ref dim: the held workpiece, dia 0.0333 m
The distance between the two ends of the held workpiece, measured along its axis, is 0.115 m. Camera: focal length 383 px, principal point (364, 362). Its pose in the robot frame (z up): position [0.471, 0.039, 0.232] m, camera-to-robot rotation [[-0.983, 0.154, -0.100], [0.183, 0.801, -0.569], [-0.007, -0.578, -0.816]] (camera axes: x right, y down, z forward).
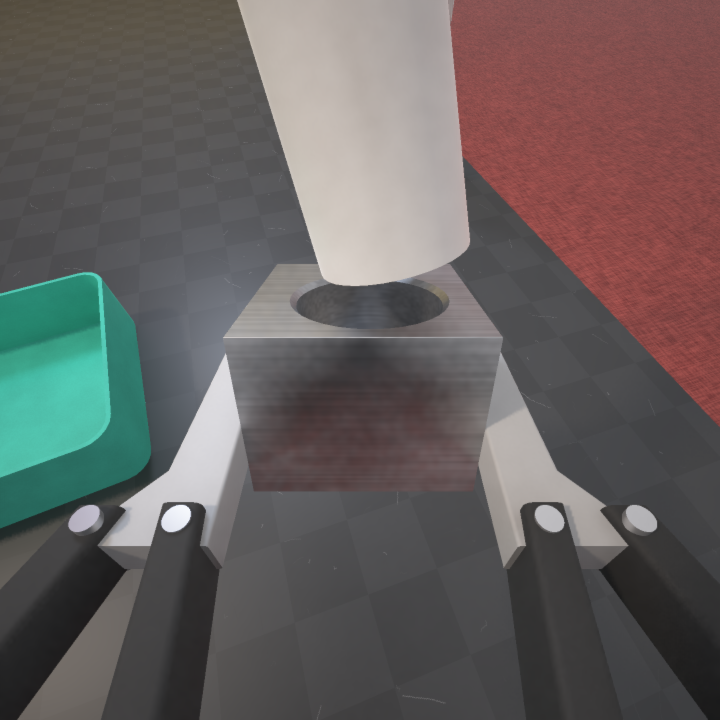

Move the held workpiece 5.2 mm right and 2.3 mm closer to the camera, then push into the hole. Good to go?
No. That move goes the wrong way. Tilt the held workpiece's rear end 13.3 degrees right and 3.1 degrees farther from the camera, pivoting on its tip. Shift the held workpiece 5.2 mm left and 2.3 mm closer to the camera. Then guide it straight in.

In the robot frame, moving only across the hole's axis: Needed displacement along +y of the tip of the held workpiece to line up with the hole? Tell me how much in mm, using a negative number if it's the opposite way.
0.9

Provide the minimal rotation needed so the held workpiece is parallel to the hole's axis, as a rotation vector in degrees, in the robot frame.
[0, -12, -6]

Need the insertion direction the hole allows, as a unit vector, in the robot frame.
[0.08, 0.42, -0.91]

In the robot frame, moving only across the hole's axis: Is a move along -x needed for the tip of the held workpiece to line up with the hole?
no

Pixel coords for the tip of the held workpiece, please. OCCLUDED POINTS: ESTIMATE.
(393, 254)

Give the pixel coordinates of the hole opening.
(369, 296)

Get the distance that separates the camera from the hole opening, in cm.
9.0 cm

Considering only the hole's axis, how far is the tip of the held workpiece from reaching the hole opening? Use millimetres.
9.1 mm

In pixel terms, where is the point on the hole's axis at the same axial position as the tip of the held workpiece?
(369, 256)

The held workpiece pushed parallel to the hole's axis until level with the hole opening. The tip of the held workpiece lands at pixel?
(391, 293)
